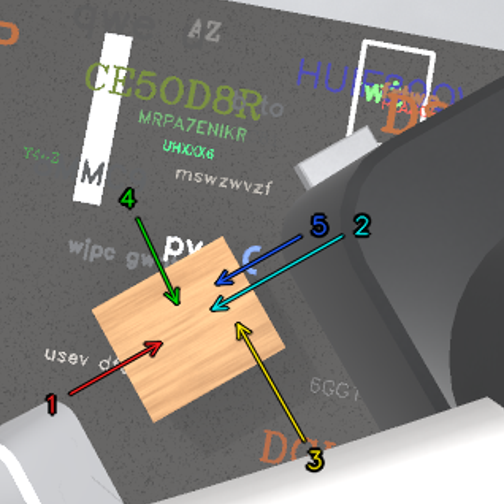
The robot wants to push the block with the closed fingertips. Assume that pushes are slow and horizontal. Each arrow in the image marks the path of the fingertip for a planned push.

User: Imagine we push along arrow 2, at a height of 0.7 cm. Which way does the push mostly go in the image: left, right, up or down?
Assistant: left

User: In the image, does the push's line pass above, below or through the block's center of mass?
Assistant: Through it

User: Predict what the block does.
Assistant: It slides along with almost no turn.
